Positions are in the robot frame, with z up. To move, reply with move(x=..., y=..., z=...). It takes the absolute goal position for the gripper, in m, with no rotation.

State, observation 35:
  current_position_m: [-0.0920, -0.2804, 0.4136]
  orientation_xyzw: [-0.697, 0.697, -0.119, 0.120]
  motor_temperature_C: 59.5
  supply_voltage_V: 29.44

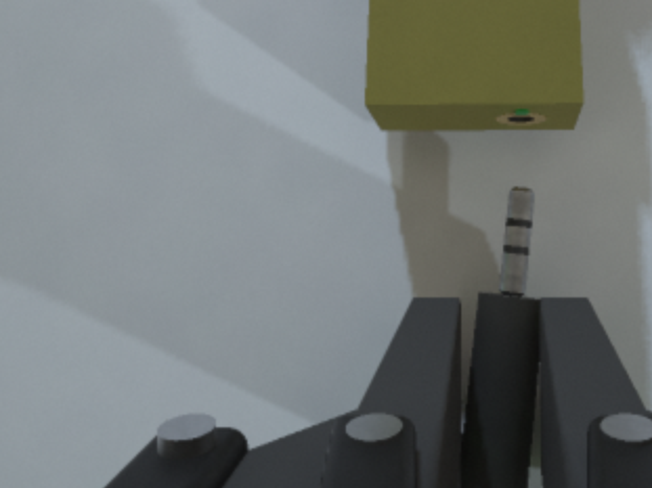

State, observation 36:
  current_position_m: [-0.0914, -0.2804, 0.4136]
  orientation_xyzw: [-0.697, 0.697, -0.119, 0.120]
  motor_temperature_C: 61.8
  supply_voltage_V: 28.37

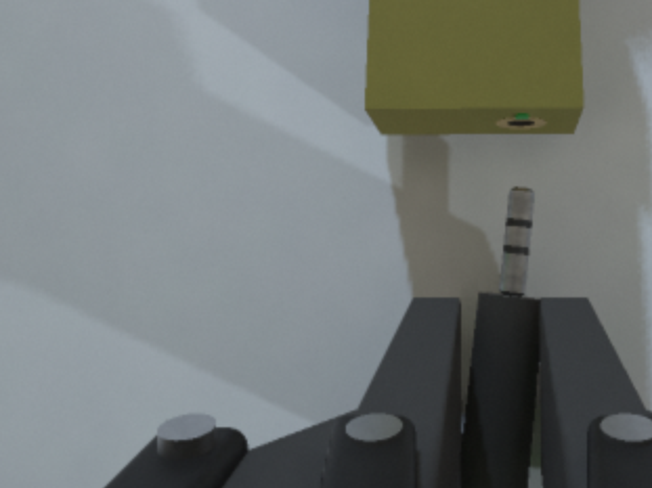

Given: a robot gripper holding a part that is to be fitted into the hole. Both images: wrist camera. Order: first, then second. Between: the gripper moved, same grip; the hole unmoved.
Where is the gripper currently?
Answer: [-0.0914, -0.2804, 0.4136]
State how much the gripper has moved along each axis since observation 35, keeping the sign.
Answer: [0.0006, 0.0000, 0.0000]
